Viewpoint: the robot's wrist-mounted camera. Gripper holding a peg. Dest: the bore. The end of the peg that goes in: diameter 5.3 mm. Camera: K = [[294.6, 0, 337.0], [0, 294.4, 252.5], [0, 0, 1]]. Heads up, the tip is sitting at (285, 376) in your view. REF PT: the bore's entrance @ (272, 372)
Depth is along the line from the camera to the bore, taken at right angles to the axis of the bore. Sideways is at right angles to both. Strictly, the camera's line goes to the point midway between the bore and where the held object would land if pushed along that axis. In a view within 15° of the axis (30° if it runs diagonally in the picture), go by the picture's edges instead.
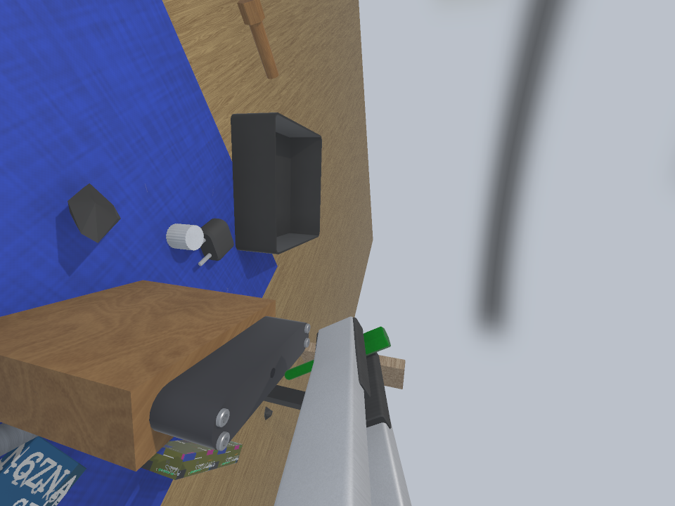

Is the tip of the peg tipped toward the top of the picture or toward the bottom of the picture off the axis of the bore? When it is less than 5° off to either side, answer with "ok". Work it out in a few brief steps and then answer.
Tip at (285, 376)
50 mm back along its center line: (370, 342)
If it were straight, that would be at (378, 397)
The difference has a component of 50.5 px toward the top of the picture
At about 2.14 px/mm, that's 50.5 / 2.14 = 23.6 mm
Its back end leans asin(23.6 / 50) = 28° that way, so its tip points toward the bottom of the picture
So: down
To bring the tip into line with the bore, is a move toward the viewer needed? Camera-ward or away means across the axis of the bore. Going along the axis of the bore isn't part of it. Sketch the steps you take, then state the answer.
Tip at (285, 376), bore at (272, 372)
Gap along the axis ≈ 6.0 mm
Pushed straight in, it lands at (275, 374)
Its miss has a component of 2.6 px away from the viewer
Scale that way ≈ 0.73 px/mm
Offset = 2.6 / 0.73 = 3.6 mm
So: yes
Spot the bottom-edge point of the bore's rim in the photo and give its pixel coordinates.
(271, 378)
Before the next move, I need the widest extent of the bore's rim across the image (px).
11 px
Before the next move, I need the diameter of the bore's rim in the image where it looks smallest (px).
4 px
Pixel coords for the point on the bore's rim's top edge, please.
(274, 367)
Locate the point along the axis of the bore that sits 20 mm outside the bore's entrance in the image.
(308, 380)
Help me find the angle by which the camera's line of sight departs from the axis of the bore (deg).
67°
